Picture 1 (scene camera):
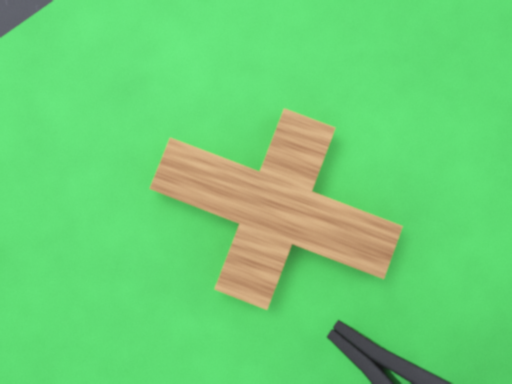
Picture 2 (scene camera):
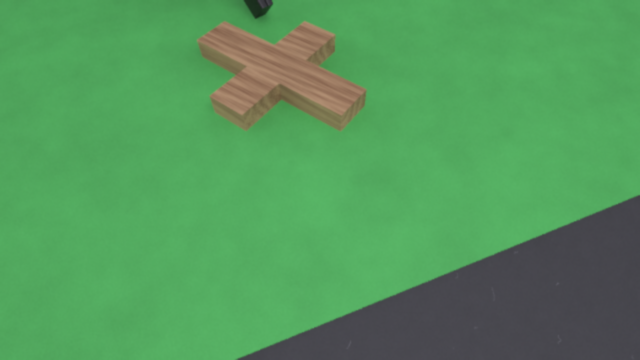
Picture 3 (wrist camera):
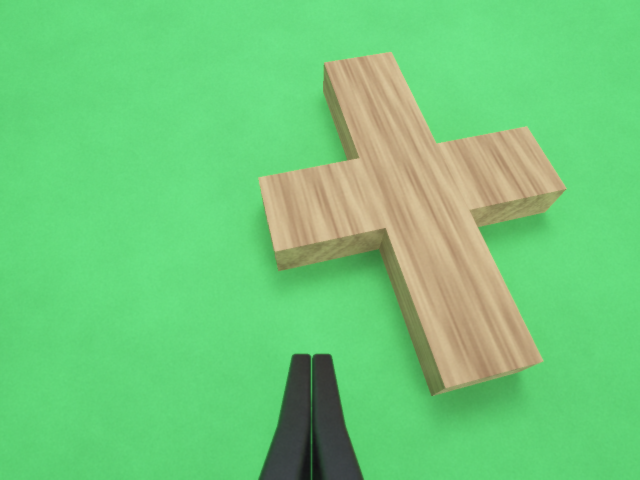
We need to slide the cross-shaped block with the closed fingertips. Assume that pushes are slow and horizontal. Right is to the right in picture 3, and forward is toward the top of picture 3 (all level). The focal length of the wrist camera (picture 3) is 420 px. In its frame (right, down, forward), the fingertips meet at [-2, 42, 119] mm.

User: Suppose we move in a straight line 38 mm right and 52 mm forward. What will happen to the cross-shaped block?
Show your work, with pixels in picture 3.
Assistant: The push goes from [311, 388] to [423, 231].
In picture 3, it goes mostly up.
The center of mass is at [408, 195].
The push's line passes right of the center of mass.
Pushing up, right of the center of mass, turns it counterclockwise.
Answer: It slides, and turns counterclockwise by about 15° (seen from above).
